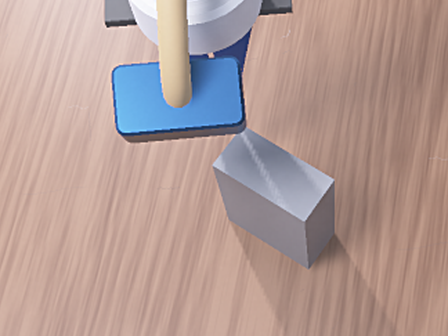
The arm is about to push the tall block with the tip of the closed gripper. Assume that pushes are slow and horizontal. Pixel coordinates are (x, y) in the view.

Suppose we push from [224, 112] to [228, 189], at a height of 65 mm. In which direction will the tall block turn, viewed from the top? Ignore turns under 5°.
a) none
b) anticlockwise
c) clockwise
b
